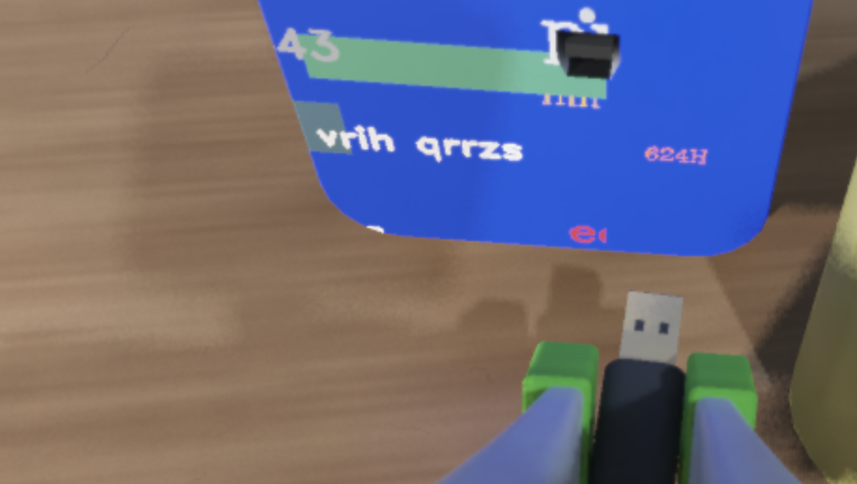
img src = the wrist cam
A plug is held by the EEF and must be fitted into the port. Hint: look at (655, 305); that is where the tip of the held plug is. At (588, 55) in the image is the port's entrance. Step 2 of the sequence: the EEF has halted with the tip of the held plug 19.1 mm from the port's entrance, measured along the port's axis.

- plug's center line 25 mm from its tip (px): (634, 462)
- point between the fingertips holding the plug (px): (638, 413)
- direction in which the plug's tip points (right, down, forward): [0.11, -0.86, 0.50]
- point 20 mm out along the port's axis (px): (572, 162)
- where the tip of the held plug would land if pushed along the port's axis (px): (661, 208)
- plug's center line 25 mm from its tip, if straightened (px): (644, 456)
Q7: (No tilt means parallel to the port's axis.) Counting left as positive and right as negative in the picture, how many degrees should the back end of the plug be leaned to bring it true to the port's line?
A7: -3°
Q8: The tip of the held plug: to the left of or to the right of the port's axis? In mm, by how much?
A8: right, 12.9 mm
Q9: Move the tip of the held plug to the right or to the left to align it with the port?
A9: left
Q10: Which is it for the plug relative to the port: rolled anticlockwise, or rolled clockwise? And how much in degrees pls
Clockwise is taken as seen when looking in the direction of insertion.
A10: 0°
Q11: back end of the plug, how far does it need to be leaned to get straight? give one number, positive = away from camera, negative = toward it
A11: -6°
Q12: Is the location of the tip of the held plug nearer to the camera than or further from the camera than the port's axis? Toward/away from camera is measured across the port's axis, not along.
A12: further
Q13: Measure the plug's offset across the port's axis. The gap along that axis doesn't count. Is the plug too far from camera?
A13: Yes
